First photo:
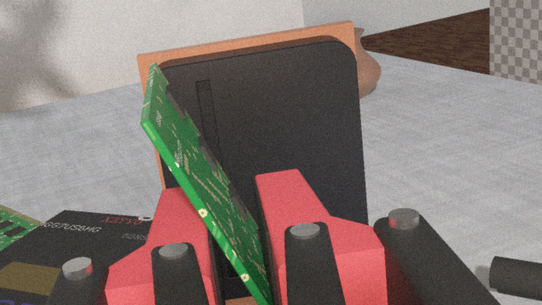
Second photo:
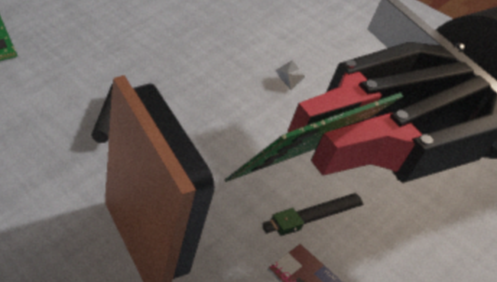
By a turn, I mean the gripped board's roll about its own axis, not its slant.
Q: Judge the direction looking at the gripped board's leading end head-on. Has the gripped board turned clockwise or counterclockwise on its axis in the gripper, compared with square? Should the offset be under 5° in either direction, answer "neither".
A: clockwise

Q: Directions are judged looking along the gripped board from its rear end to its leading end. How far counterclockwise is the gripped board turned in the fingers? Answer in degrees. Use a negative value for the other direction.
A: 22
